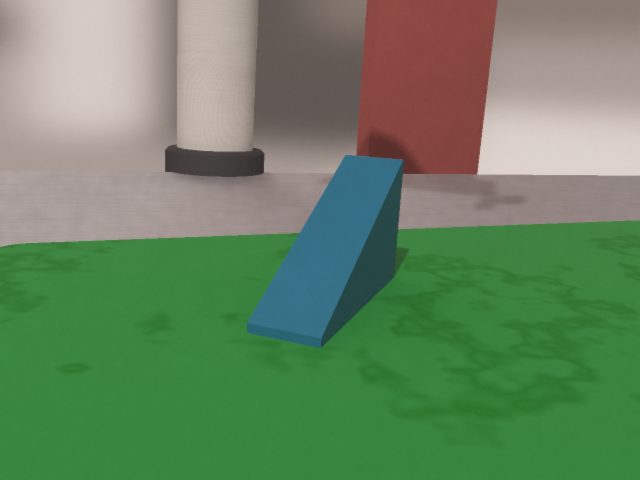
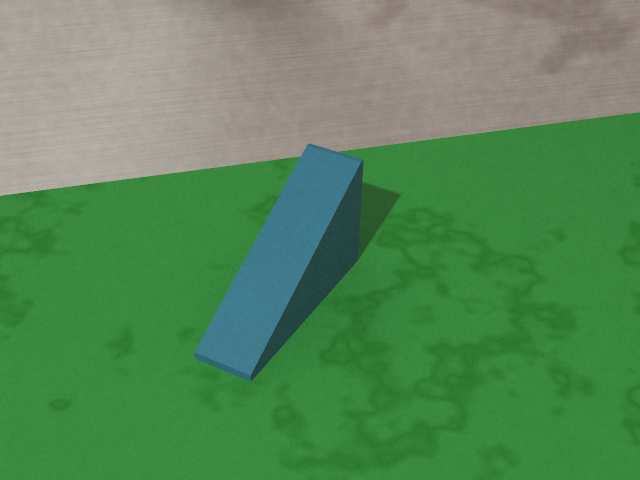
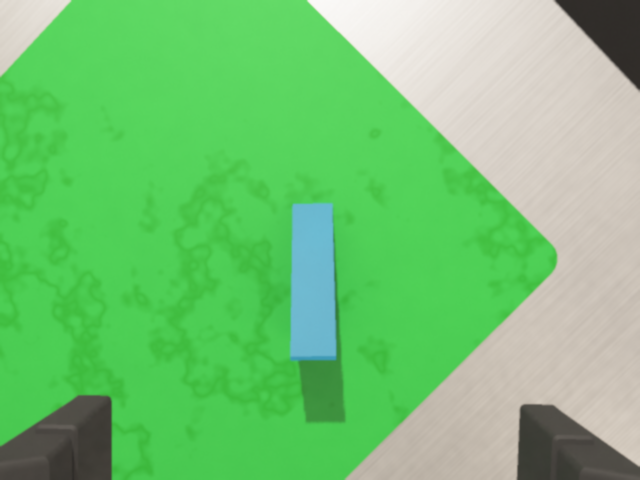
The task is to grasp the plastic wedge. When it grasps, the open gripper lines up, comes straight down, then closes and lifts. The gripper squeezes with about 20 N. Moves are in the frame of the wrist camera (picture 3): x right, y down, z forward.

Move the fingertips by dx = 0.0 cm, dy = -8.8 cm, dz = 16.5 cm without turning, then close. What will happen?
The fingers miss it, and close on air.

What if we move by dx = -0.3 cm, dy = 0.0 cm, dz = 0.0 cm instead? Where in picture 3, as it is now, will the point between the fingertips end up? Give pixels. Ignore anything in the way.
(299, 457)

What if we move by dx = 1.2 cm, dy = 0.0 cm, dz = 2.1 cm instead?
(363, 421)
